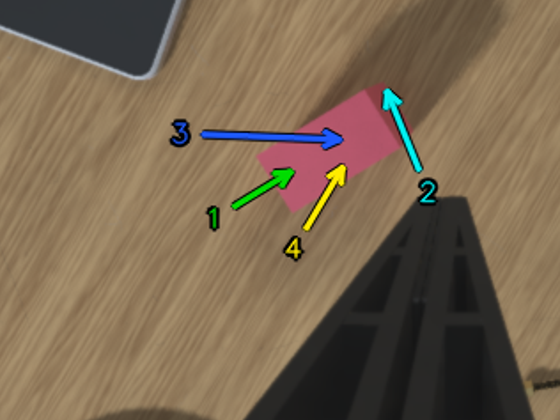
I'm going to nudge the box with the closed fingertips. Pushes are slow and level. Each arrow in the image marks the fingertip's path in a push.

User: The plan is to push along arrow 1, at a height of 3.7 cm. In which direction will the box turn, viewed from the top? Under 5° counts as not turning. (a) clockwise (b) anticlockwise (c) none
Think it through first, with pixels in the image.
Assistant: The push goes from (234, 206) to (290, 172).
In the image, it goes mostly right.
The center of mass is at (341, 142). Projected to the push's height, it's at (336, 145).
The push's line passes through the center of mass.
Pushing right, through the center of mass, slides it with almost no turn.
Answer: c
